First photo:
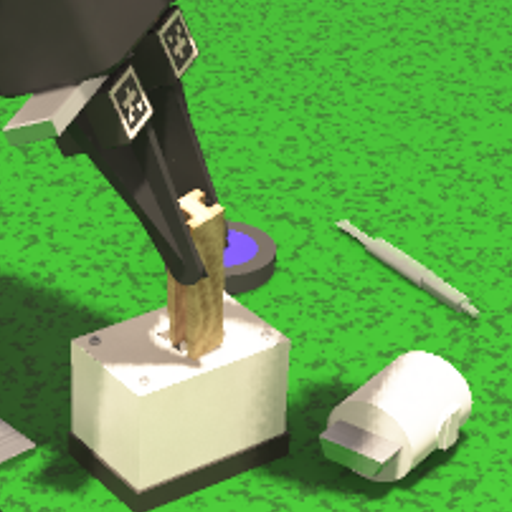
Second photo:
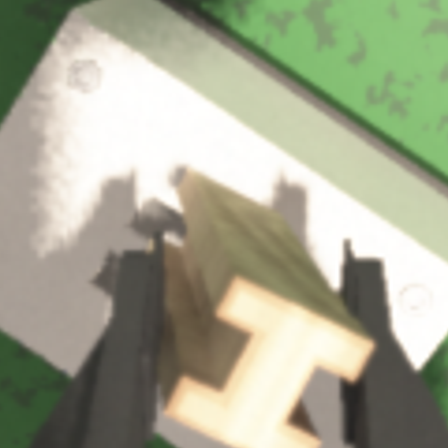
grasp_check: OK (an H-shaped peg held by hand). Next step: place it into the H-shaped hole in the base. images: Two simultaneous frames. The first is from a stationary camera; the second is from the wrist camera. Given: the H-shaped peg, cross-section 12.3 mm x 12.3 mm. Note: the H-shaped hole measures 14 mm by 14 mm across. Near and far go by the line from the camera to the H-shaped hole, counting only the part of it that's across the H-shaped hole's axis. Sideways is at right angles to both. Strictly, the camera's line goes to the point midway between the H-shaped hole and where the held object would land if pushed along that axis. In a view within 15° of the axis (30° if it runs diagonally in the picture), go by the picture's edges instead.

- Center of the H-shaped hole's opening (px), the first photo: (186, 335)
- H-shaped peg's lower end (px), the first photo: (195, 342)
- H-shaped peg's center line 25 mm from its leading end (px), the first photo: (195, 286)
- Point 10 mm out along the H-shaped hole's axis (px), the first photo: (187, 309)
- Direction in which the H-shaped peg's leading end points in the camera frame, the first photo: [0.06, 0.62, 0.78]
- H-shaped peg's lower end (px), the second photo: (210, 234)
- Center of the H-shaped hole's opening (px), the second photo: (167, 271)
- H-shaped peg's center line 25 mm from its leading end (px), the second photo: (230, 283)
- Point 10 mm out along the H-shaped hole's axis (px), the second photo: (151, 295)
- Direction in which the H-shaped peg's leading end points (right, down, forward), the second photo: [-0.09, -0.22, 0.97]
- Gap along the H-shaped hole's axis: 1.9 mm
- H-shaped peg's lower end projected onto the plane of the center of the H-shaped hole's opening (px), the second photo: (212, 230)
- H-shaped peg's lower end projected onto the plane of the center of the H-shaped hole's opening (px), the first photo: (195, 347)
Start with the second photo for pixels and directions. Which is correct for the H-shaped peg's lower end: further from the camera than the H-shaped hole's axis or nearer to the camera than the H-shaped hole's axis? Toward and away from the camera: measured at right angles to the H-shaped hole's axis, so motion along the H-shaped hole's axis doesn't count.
Nearer
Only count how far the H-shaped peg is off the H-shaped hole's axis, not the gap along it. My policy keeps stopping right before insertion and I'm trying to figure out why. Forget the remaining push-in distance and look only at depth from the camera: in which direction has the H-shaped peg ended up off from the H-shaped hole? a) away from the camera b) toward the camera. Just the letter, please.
b
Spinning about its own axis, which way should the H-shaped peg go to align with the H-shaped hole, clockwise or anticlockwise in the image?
It should go clockwise.
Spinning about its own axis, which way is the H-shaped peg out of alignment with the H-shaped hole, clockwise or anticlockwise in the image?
It's out anticlockwise.
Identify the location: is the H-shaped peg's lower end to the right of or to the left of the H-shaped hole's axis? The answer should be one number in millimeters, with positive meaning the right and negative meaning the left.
+2.3
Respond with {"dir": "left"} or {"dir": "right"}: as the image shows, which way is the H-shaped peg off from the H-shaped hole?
{"dir": "right"}
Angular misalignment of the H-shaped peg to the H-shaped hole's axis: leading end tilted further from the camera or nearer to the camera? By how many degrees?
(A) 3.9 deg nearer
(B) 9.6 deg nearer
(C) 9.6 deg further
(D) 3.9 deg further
C
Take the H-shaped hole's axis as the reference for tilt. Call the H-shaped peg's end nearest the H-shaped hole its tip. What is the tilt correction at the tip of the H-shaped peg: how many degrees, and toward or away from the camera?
9.6° toward the camera
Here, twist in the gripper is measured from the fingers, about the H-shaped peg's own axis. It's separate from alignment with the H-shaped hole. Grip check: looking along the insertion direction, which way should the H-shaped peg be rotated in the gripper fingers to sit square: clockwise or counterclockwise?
Counterclockwise
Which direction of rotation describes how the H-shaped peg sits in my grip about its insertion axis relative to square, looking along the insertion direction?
Clockwise
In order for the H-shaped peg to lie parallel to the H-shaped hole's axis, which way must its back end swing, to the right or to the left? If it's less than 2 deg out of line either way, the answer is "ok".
Left
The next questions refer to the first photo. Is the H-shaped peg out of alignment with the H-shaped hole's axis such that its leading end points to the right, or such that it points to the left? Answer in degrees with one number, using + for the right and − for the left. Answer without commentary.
+1.1
